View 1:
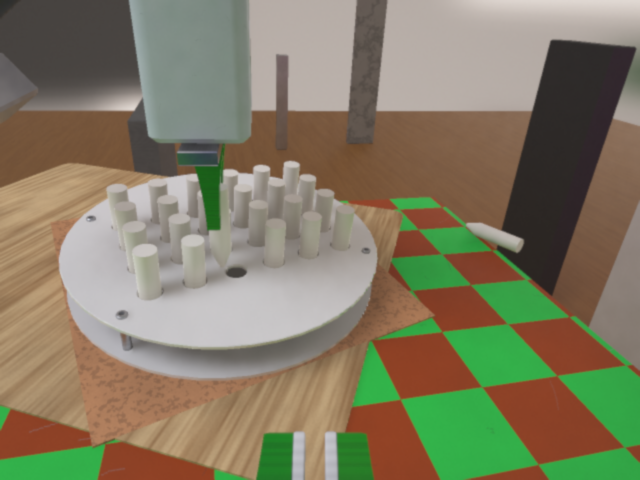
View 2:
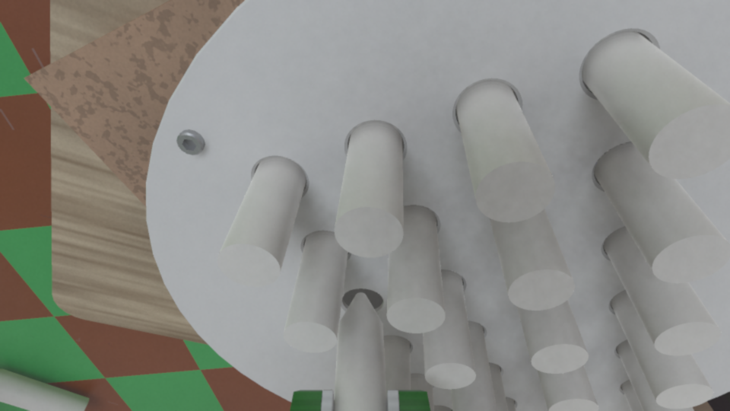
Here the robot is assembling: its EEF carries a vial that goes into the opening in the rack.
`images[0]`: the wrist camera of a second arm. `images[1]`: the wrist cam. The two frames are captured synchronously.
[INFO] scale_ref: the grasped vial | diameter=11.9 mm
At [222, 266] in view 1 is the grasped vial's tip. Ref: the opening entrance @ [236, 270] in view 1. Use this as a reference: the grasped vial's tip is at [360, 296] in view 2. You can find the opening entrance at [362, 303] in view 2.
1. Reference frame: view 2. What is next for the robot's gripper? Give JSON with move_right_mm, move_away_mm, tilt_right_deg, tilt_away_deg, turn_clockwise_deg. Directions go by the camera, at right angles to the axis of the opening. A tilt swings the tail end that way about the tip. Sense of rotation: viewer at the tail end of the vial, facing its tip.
{"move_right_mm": 0.7, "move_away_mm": 8.0, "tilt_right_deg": -4, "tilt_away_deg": 3, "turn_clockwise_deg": 0}
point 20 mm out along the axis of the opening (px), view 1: [236, 242]
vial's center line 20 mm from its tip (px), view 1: [220, 236]
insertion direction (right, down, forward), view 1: [-0.10, 0.84, 0.54]
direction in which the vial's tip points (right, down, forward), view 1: [-0.04, 0.87, 0.49]
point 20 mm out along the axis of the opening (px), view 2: [357, 364]
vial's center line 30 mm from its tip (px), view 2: [360, 396]
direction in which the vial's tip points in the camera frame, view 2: [0.00, -0.60, 0.80]
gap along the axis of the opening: 0.4 cm
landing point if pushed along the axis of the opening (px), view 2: [361, 286]
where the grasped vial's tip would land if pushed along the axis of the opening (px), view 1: [222, 271]
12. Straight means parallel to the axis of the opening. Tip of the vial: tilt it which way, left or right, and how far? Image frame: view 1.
3° to the left
